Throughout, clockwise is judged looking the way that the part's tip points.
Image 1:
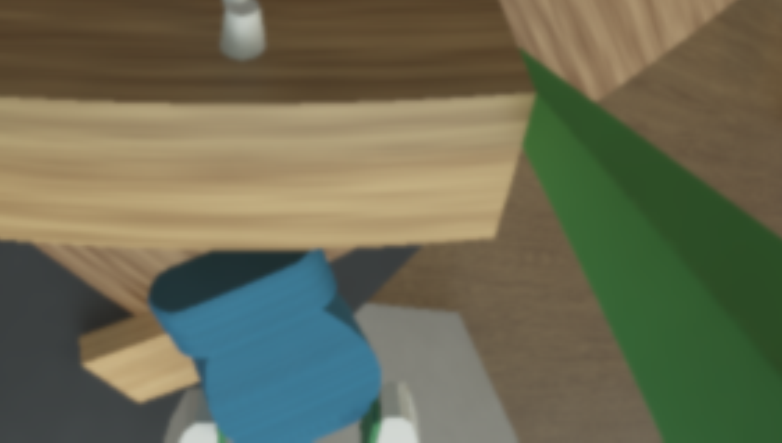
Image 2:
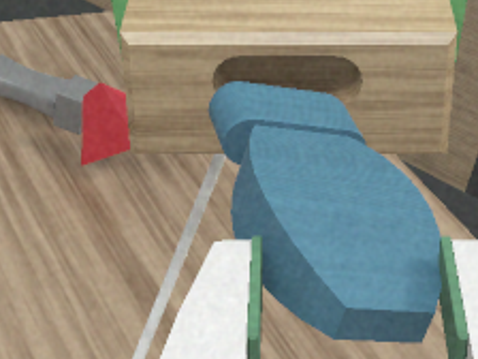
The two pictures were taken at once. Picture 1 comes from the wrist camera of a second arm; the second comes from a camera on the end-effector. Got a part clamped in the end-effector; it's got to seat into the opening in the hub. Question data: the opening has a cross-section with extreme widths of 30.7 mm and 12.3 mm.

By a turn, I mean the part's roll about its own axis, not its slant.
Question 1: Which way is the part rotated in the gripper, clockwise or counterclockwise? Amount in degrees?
clockwise, 18.0°

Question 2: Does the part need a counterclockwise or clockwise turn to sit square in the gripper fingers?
counterclockwise
